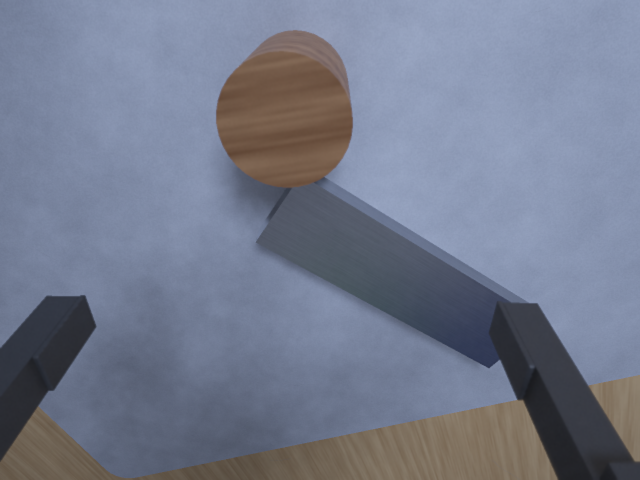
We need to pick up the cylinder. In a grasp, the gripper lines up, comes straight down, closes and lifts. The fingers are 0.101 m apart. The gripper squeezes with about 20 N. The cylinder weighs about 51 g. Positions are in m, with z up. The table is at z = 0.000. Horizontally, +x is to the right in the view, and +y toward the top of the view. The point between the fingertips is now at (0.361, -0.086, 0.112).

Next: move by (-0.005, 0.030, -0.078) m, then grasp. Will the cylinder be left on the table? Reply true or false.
false
